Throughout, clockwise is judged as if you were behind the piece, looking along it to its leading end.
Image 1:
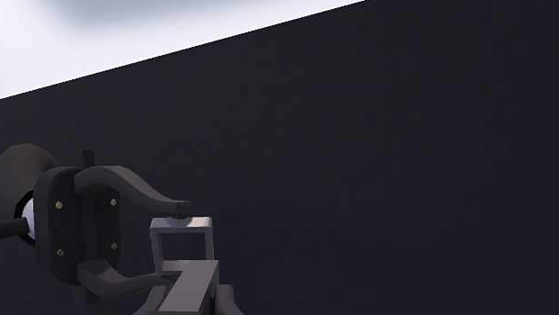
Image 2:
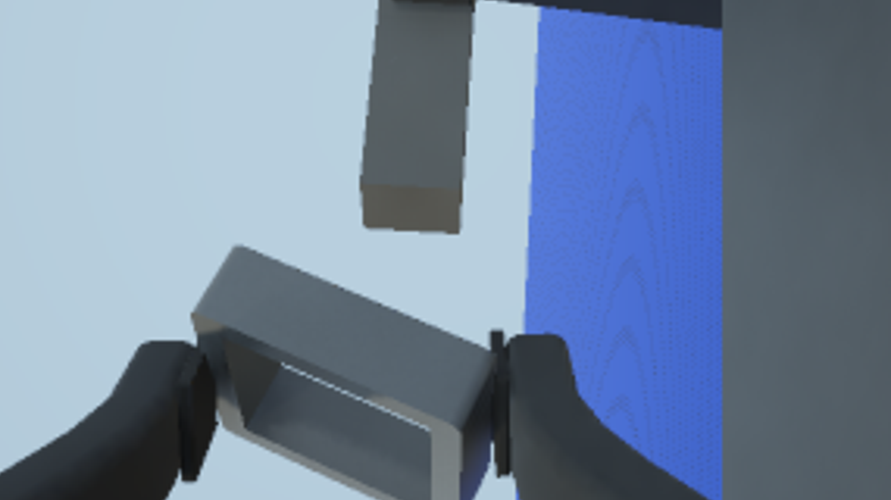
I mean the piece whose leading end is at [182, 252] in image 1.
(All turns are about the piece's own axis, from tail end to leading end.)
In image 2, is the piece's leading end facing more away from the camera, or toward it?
Away
